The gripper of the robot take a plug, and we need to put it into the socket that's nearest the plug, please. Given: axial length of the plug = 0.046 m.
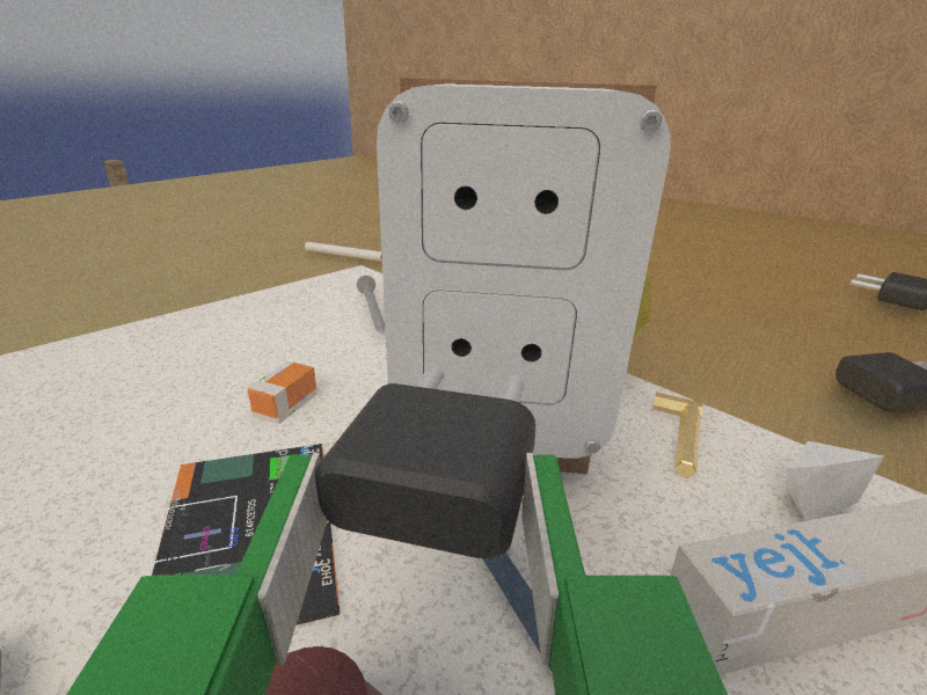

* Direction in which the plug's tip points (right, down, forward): [0.26, -0.45, 0.86]
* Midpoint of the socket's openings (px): (496, 350)
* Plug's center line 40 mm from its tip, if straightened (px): (452, 496)

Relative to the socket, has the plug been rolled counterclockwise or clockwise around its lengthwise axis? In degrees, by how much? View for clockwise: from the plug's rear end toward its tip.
Counterclockwise, 1 degree
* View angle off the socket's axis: 27 degrees

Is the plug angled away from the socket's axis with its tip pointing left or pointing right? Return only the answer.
Right

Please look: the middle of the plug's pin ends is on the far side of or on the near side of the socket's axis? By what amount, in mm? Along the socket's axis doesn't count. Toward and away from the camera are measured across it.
Near side, 3.0 mm
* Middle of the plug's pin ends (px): (475, 377)

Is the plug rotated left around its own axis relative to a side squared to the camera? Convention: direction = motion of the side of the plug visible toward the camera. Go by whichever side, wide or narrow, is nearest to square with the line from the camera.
Yes
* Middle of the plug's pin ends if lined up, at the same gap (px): (491, 390)
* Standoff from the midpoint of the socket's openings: 21.1 mm
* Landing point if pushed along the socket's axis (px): (482, 338)
